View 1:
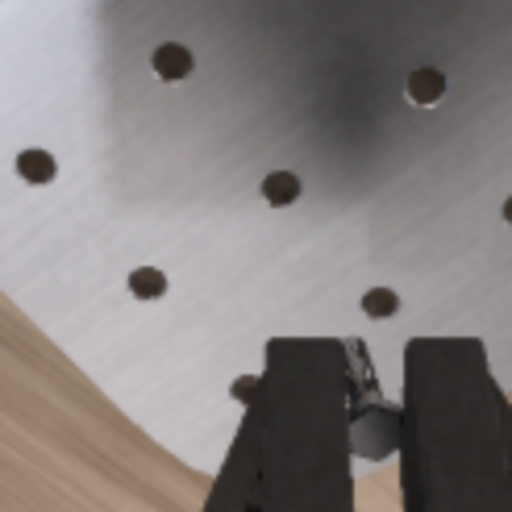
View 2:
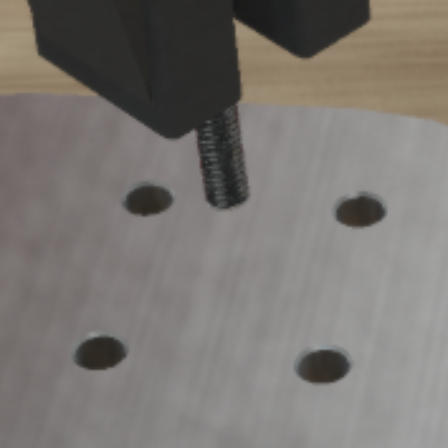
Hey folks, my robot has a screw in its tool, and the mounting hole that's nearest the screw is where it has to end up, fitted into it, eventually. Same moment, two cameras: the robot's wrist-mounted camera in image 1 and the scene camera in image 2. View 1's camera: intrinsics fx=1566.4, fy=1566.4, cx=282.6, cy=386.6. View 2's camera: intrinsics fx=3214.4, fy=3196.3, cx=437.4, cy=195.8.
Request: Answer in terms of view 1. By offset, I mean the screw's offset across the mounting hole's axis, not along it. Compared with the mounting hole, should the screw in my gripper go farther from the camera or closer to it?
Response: It should go farther from the camera.
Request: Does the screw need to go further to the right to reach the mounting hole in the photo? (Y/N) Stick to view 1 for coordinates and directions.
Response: Y
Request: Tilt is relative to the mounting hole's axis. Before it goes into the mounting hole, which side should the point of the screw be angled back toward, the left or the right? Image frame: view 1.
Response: It should be angled back toward the right.
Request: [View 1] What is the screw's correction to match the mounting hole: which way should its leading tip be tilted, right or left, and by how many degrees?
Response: Right, 5 degrees
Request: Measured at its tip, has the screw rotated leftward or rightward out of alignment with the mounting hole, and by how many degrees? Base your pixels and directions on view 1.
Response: Leftward, 5°
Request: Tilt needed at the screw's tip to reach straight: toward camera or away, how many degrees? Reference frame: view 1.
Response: Toward, 8°
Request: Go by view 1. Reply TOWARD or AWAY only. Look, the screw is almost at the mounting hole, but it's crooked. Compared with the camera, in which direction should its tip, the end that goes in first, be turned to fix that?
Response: TOWARD
